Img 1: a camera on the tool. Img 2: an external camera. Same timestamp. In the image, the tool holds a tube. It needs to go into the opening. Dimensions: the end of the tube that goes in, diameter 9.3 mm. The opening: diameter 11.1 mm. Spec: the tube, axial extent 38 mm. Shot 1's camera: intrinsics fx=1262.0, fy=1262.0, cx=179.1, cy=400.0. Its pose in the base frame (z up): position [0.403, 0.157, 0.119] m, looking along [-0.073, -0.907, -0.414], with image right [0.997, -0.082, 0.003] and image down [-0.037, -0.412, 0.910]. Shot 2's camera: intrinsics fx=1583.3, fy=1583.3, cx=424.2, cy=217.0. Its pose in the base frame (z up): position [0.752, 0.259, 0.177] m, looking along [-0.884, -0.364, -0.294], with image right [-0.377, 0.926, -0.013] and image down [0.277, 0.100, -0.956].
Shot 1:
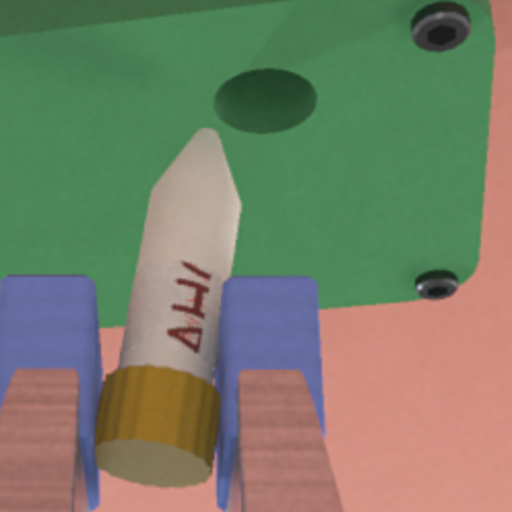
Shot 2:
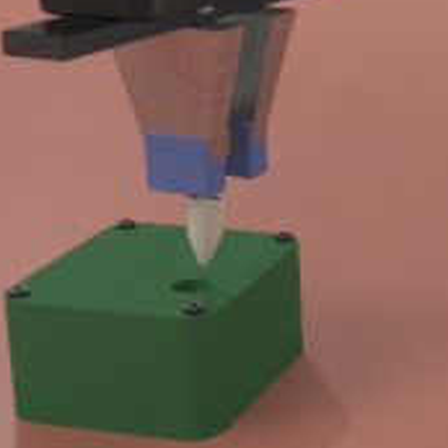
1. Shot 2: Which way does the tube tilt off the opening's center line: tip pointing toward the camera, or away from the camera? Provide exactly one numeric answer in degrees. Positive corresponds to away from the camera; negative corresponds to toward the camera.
-7

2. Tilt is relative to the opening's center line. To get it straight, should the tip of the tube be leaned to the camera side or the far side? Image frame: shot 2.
Lean it 7° to the far side.

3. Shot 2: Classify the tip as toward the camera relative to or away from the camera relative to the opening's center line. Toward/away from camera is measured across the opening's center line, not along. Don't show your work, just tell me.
away

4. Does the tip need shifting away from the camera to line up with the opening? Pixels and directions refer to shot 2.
no
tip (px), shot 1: (207, 135)
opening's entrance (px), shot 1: (265, 102)
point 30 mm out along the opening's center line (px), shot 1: (275, 355)
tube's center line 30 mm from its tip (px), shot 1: (162, 391)
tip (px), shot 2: (203, 264)
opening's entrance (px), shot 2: (191, 285)
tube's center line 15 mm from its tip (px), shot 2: (205, 209)
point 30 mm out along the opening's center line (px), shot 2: (184, 178)
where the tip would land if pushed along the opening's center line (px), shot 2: (204, 278)
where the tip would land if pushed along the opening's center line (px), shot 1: (206, 102)

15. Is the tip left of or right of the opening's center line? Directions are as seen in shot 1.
left
